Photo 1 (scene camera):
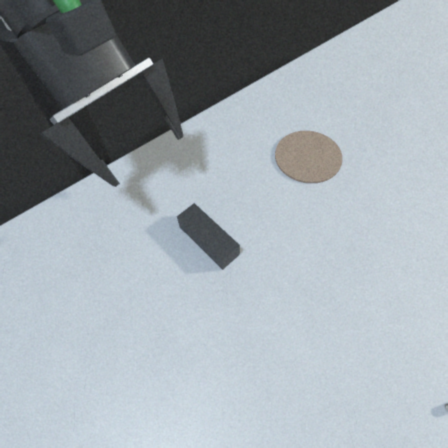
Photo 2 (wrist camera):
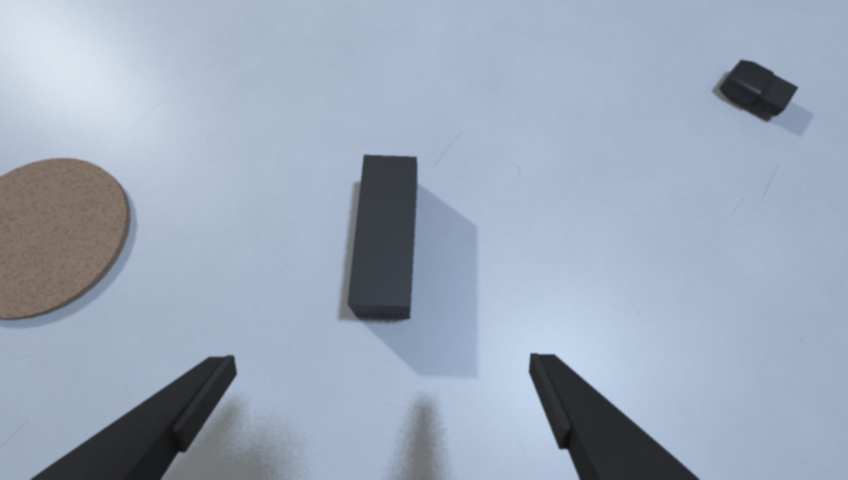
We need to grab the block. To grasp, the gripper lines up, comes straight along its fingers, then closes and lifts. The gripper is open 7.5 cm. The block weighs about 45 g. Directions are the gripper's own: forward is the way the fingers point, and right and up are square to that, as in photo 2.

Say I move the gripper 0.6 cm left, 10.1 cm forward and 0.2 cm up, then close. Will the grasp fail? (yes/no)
no

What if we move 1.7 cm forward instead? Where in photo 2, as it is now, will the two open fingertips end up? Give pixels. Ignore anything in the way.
[260, 329] and [514, 327]

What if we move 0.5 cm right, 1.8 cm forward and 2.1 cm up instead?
[269, 263] and [536, 261]

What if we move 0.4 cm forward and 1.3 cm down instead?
[248, 398] and [522, 395]

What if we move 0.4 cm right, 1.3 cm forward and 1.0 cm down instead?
[273, 366] and [530, 364]

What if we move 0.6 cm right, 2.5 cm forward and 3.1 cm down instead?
[297, 401] and [522, 399]
